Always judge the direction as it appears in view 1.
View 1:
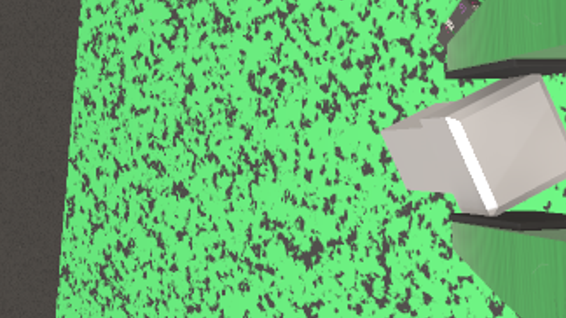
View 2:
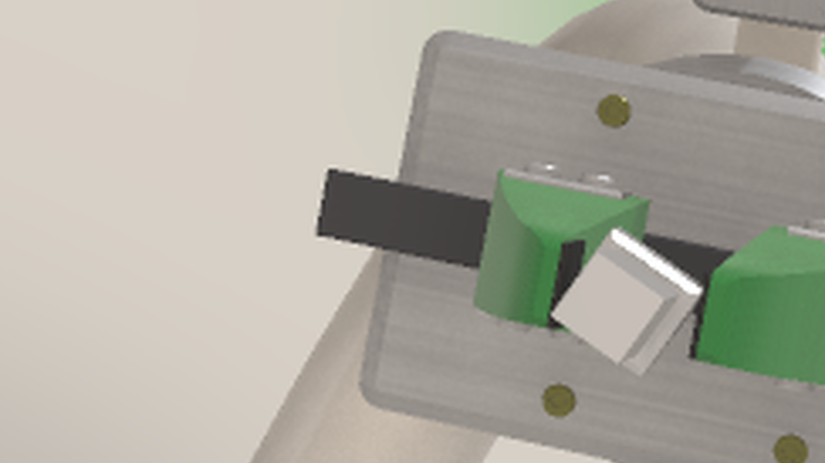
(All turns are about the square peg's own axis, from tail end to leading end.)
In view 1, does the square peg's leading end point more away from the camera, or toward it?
away
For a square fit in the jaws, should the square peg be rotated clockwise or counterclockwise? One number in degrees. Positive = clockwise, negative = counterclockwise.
+24.1
